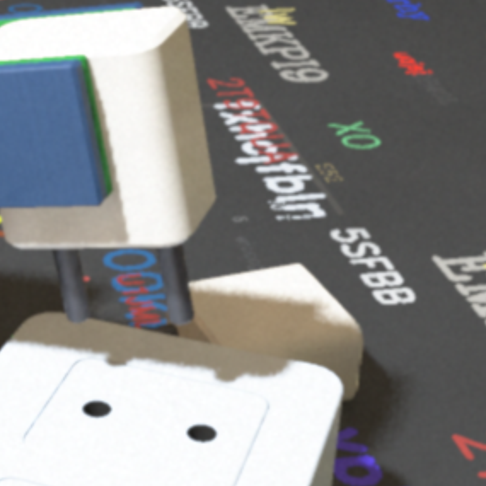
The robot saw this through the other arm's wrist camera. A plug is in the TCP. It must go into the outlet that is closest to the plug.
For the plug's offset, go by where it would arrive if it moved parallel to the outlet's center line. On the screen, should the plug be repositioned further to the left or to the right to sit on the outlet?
It should be repositioned further to the right.
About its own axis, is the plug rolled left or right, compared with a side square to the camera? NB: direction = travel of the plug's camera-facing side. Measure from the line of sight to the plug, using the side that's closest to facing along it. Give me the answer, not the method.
Left
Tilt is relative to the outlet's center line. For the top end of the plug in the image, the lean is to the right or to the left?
left
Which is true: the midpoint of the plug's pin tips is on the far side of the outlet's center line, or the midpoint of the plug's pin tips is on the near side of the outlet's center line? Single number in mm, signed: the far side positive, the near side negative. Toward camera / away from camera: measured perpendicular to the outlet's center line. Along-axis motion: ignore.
+9
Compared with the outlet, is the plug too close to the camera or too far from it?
Too far
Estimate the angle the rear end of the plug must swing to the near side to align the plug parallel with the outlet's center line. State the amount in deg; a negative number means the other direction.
+4.3
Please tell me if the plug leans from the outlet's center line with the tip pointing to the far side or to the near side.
Near side
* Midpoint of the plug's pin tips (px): (130, 319)
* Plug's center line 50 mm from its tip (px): (75, 41)
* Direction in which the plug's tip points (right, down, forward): [0.19, 0.90, 0.40]
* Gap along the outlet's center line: 15 mm
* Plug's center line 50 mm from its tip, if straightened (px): (136, 44)
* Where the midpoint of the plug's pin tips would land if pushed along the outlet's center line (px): (128, 390)
